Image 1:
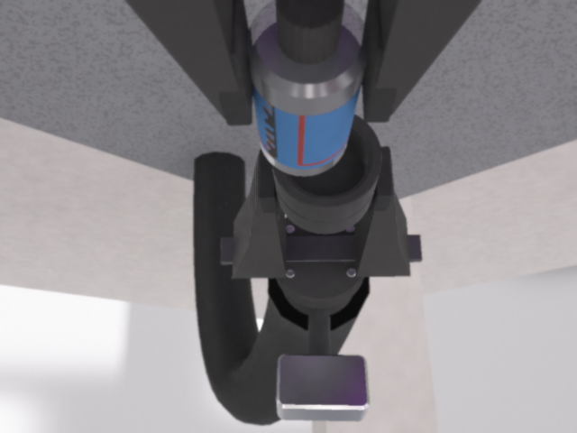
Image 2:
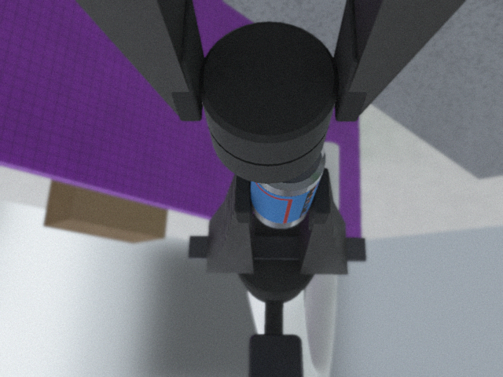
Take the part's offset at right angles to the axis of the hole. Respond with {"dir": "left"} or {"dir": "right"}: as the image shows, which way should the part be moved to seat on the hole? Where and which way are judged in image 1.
{"dir": "right"}

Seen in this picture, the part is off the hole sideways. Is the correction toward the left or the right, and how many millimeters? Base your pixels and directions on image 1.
Toward the right, 7.3 mm

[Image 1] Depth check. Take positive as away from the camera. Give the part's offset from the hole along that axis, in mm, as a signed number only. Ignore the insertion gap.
-1.4

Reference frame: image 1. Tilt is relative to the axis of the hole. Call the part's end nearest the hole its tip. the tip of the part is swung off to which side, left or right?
left

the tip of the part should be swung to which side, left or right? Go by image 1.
right

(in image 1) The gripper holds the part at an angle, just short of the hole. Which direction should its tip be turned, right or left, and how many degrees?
Right, 2.1 degrees

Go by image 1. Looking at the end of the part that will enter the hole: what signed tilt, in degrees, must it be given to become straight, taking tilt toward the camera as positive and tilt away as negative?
1.8°

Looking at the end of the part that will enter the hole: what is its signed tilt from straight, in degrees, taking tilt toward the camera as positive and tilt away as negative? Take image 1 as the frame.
-1.8°
